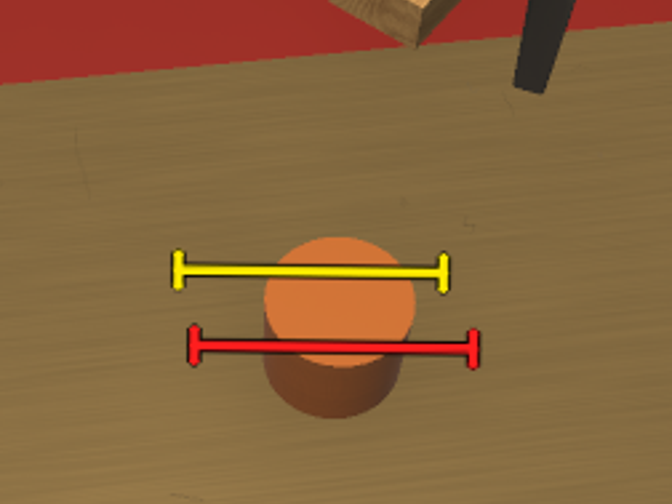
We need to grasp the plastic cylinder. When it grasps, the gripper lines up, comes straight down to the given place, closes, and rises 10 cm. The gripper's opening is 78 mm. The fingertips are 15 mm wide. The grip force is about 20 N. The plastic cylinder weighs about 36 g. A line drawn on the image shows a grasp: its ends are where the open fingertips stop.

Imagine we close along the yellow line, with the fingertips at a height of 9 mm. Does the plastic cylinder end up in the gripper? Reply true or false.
false
